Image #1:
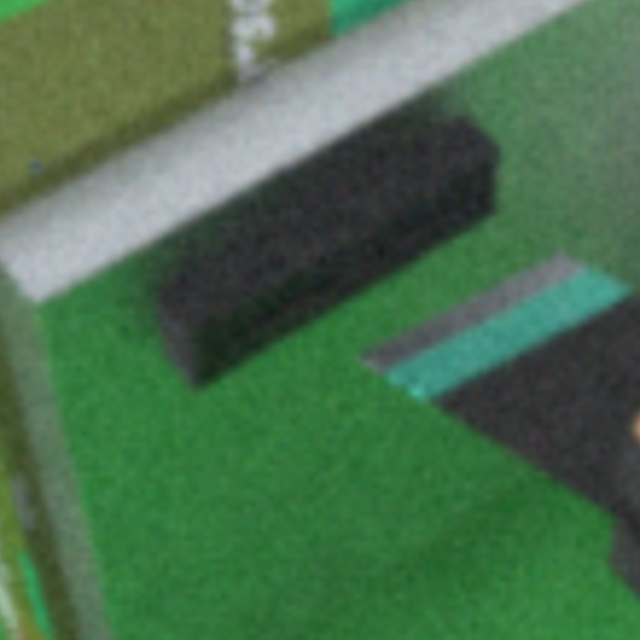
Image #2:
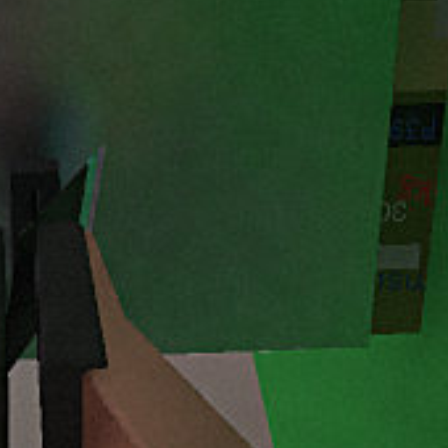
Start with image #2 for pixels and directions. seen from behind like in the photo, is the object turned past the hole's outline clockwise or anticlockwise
clockwise

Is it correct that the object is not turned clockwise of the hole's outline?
No

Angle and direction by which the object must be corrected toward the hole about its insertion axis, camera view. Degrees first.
9° counterclockwise

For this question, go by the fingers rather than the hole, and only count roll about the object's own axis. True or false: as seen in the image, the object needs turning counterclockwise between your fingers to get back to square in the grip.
True

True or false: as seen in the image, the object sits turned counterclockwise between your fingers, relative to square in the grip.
False

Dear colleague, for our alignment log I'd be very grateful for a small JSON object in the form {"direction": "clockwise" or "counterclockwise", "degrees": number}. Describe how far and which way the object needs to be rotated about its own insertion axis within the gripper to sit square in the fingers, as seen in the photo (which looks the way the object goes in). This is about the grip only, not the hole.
{"direction": "counterclockwise", "degrees": 10}

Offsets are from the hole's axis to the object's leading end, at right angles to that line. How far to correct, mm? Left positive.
11.4 mm

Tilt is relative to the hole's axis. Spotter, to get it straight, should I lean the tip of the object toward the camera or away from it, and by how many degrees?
Toward the camera, 6°

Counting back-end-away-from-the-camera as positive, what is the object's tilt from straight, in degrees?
-6 degrees

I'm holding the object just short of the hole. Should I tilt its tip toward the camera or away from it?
Toward the camera.

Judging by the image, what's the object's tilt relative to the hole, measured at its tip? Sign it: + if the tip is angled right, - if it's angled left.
21°

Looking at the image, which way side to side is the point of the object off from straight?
Right

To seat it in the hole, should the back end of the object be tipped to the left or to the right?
right

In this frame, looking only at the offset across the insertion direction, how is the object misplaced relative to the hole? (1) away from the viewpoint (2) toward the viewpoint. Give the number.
2
